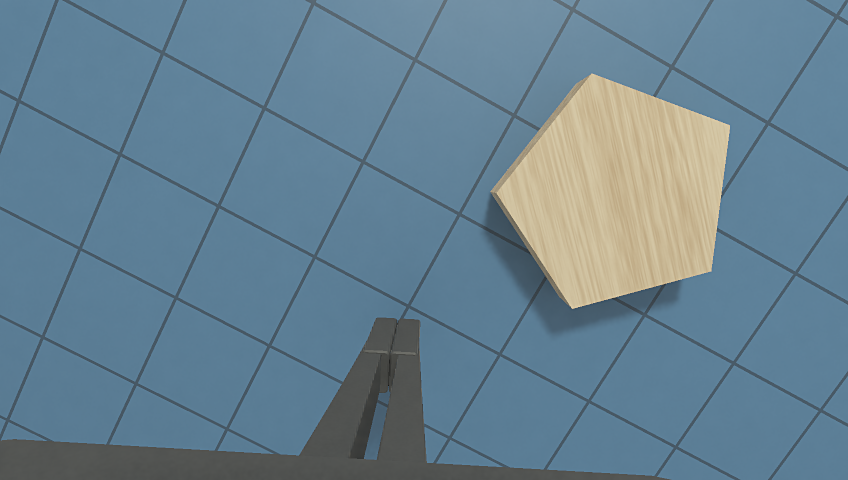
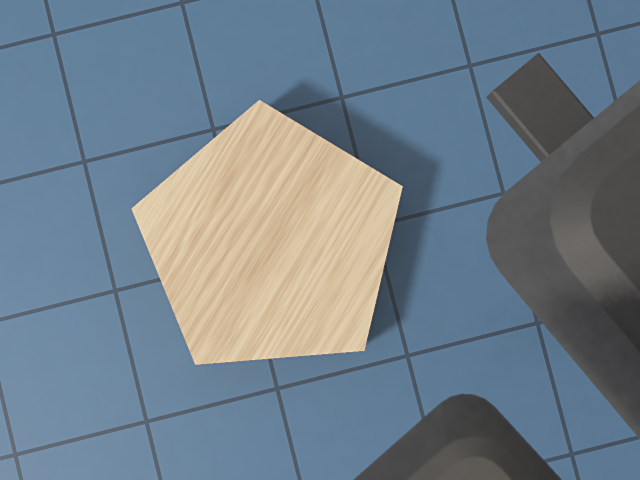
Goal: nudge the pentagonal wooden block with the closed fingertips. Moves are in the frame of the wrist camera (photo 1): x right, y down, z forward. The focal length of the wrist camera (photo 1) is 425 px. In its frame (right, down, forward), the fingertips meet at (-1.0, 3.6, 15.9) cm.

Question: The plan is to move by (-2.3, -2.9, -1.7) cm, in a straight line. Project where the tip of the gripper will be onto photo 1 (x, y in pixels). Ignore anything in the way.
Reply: (325, 260)

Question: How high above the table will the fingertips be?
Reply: 2.2 cm

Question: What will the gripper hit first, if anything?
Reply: Nothing

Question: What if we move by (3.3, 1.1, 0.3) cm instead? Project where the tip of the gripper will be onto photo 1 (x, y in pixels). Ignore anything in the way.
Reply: (485, 361)
